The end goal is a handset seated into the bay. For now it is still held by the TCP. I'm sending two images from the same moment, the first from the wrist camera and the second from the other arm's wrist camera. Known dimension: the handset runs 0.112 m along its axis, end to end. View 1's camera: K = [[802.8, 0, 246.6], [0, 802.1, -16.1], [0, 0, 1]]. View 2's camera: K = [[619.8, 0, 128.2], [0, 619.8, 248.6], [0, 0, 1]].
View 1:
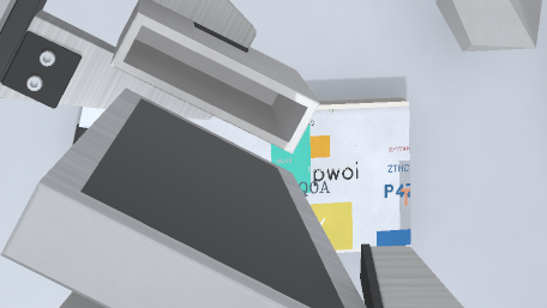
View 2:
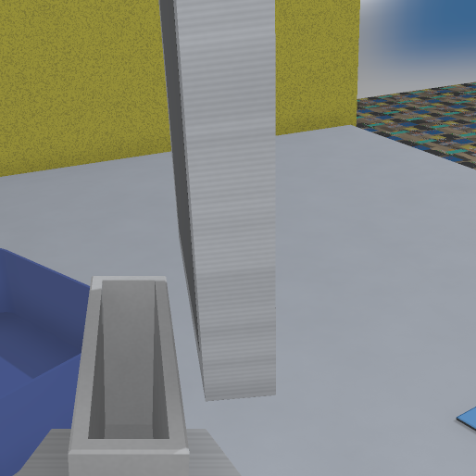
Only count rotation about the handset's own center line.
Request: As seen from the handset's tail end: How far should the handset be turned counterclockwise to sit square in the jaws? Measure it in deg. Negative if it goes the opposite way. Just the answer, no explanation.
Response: 28
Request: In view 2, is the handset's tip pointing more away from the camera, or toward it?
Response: Away
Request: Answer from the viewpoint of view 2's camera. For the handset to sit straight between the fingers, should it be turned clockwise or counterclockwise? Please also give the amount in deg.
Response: Counterclockwise, 28°
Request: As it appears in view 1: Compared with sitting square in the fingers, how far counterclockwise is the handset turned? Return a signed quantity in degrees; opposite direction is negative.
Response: -28
